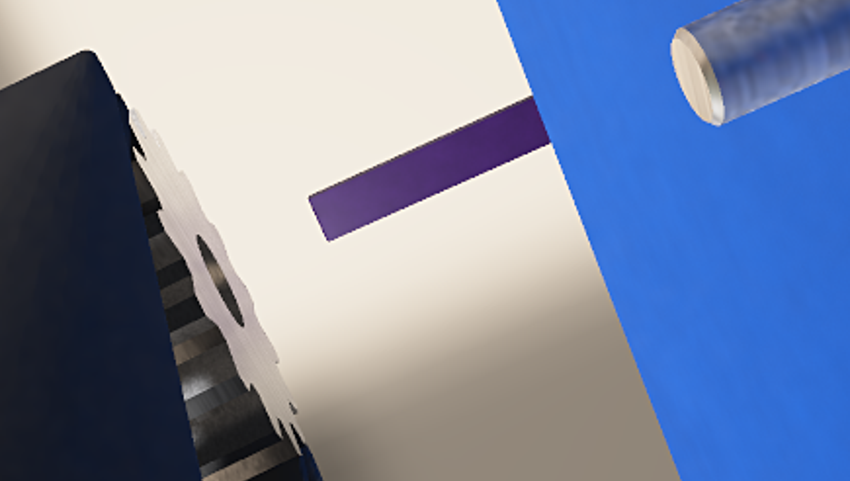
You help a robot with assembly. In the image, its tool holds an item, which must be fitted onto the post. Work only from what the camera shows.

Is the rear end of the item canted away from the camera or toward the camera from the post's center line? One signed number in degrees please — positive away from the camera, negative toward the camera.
-1

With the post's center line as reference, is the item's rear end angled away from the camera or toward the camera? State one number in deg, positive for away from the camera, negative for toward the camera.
-1

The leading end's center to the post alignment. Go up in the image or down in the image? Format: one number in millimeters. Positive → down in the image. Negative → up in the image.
0.8

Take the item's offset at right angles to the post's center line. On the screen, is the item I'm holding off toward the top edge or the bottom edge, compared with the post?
top

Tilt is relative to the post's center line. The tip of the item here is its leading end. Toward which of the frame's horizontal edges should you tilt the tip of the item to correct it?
Toward the bottom edge

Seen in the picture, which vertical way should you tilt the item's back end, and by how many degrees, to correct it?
Up, 3°

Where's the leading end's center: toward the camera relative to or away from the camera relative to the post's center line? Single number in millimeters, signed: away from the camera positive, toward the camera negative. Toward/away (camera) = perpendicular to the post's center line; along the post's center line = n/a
3.3

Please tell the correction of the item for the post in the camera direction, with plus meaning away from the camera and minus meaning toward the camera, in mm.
-3.3 mm
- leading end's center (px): x=220, y=281
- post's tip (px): x=691, y=80
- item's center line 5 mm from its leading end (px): x=173, y=304
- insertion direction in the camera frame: [0.91, -0.40, -0.13]
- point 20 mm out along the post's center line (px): x=477, y=175
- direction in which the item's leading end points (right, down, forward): [0.89, -0.44, -0.11]
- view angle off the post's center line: 75 degrees
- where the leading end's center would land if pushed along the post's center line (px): x=678, y=76
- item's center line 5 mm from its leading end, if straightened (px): x=173, y=302
